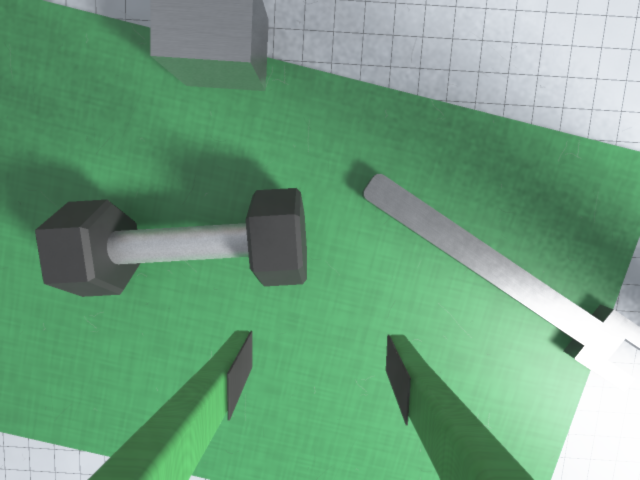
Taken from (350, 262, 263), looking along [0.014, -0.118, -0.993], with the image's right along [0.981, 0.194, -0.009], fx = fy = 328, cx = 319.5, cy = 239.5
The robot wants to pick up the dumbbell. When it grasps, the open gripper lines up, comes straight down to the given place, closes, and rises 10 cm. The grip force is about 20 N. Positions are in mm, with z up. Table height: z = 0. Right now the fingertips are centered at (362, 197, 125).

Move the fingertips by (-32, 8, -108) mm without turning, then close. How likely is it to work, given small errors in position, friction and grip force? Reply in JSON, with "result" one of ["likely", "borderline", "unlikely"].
{"result": "borderline"}
